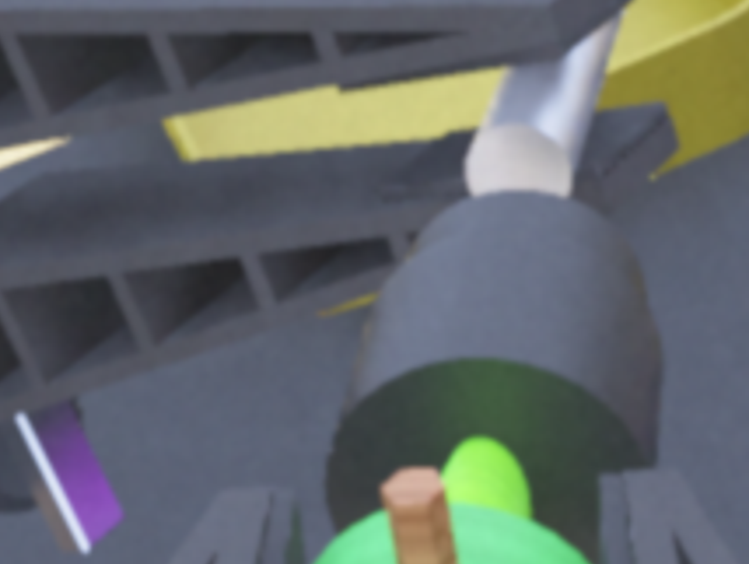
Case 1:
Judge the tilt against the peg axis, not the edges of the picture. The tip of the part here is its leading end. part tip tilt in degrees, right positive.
-4
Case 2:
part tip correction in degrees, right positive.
4
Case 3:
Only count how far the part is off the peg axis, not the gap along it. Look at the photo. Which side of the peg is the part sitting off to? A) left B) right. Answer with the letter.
B
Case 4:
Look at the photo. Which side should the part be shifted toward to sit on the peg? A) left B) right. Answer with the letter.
A
